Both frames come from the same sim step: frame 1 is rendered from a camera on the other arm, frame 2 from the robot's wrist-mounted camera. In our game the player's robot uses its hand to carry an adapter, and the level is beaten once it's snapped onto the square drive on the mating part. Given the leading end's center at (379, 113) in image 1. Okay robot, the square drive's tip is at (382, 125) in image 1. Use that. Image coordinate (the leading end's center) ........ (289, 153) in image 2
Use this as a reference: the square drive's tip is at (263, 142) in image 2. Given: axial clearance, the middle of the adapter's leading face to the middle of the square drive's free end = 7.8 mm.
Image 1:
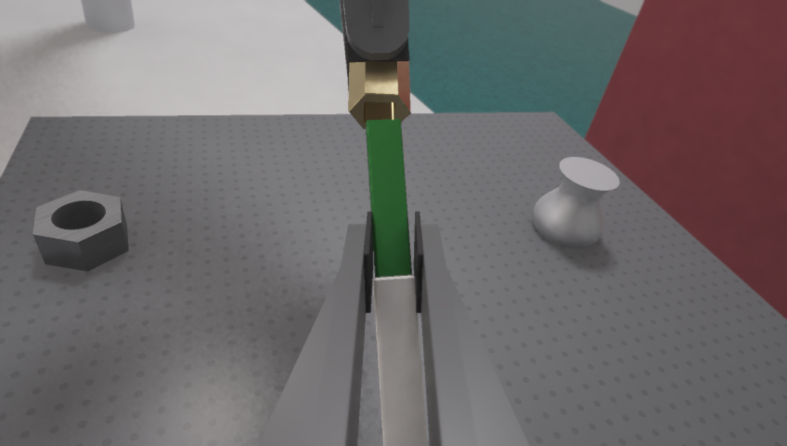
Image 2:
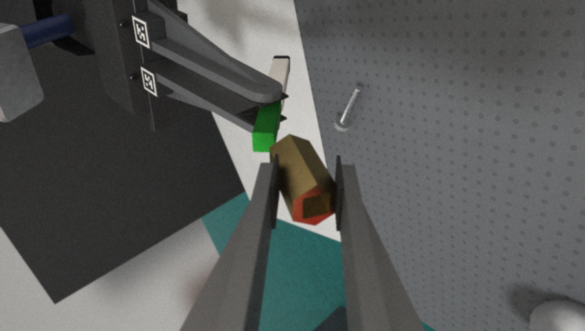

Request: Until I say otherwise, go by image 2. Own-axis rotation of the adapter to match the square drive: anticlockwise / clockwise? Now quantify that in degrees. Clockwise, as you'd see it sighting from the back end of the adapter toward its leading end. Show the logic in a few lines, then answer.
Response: Across its leading end, its midline runs from (269, 156) to (308, 149)
Matched to the square drive, that would run from (269, 156) to (308, 150)
So it's rolled about 1° anticlockwise
Answer: 1° clockwise

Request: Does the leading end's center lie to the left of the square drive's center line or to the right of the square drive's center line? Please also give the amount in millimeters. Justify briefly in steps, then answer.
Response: Leading end at (289, 153), square drive at (263, 142)
Gap along the axis ≈ 7.8 mm
Pushed straight on, it lands at (290, 144)
Its miss has a component of 26.8 px to the right
Scale that way ≈ 2.35 px/mm
Offset = 26.8 / 2.35 = 11.4 mm
Answer: 11.4 mm right

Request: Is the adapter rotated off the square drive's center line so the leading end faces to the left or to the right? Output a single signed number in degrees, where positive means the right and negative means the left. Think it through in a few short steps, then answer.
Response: Leading end at (289, 153)
30 mm back along its center line: (313, 201)
If it were straight, that would be at (284, 198)
The difference has a component of 29.9 px to the right
At about 2.9 px/mm, that's 29.9 / 2.9 = 10.3 mm
Its back end leans asin(10.3 / 30) = 20° that way, so its leading end points to the left
Answer: -20

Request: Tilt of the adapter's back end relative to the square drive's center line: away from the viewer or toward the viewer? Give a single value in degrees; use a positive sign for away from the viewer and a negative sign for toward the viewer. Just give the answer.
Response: 1
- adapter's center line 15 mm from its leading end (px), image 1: (379, 76)
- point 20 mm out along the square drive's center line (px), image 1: (378, 57)
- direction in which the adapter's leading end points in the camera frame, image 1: [0.02, 0.89, -0.46]
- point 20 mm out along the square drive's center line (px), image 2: (257, 168)
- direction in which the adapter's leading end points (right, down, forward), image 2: [-0.29, -0.58, 0.76]
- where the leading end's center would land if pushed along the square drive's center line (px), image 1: (381, 137)

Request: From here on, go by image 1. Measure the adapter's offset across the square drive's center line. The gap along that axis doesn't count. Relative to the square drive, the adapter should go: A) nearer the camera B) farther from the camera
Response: A

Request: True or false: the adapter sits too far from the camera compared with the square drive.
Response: True
